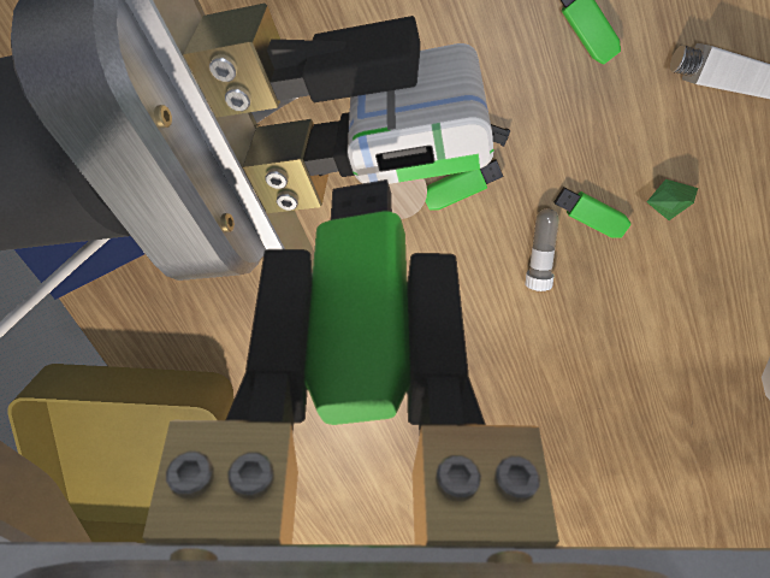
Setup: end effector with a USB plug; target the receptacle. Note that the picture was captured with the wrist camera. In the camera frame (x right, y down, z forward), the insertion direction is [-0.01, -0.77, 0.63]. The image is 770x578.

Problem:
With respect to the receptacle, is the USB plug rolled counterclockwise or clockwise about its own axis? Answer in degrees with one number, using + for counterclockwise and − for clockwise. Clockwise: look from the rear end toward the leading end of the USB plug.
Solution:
1
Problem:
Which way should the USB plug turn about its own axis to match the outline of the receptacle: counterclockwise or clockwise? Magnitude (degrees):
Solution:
1 degree clockwise
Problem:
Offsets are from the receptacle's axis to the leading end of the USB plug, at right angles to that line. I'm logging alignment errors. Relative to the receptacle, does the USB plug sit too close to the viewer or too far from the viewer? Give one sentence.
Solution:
It sits too far from the viewer.
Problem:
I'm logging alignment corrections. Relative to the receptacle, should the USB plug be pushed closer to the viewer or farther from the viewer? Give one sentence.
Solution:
It should be pushed closer to the viewer.
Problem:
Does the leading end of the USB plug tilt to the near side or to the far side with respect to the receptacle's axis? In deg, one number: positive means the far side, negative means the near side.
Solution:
0
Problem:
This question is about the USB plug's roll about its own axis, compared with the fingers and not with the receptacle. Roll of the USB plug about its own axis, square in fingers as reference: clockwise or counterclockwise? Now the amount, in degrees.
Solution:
15 degrees counterclockwise
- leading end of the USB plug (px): x=362, y=191
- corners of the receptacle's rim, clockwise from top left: x=374, y=154, x=432, y=144, x=435, y=163, x=379, y=172
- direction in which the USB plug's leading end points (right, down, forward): [-0.01, -0.77, 0.63]
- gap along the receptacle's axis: 9 mm
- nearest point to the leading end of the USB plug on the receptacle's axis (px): x=406, y=184
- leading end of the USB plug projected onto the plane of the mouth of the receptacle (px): x=362, y=165
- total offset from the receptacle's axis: 10 mm
